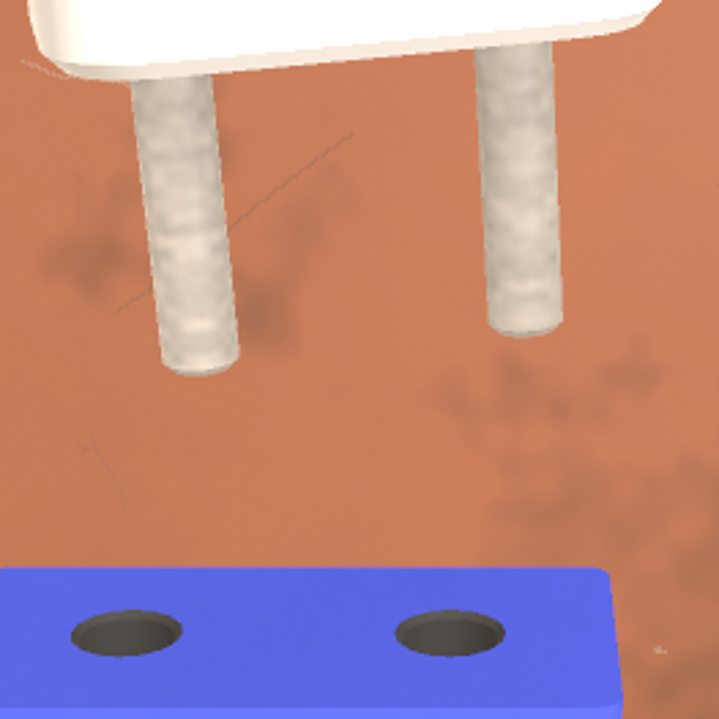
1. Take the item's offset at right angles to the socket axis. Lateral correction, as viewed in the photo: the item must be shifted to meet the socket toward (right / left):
Left

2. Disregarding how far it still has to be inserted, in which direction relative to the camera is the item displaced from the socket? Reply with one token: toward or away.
away

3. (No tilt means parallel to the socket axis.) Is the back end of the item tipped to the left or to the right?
left

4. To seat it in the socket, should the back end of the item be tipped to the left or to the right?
right
